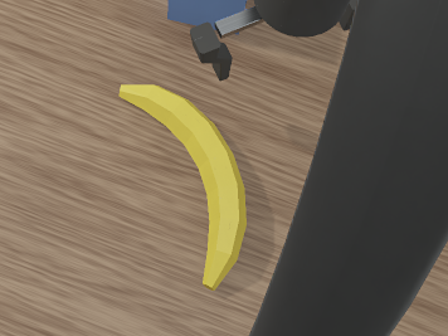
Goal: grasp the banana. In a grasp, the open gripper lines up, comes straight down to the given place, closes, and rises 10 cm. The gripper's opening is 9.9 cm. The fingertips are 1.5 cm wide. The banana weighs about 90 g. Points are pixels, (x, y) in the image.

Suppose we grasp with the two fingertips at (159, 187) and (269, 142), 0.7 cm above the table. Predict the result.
It's held firmly, and lifts cleanly.
